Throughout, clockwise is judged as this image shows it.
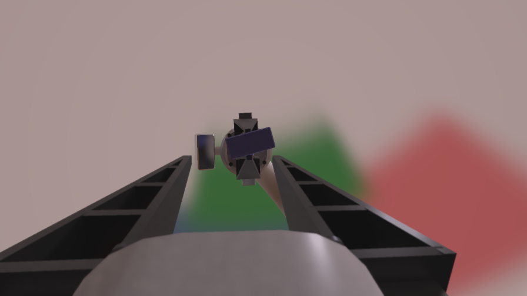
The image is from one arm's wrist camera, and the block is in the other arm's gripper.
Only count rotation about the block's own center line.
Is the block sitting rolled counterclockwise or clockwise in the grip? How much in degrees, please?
Counterclockwise, 12°
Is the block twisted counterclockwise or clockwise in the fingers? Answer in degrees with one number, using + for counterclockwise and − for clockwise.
12
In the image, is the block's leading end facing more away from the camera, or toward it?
Toward
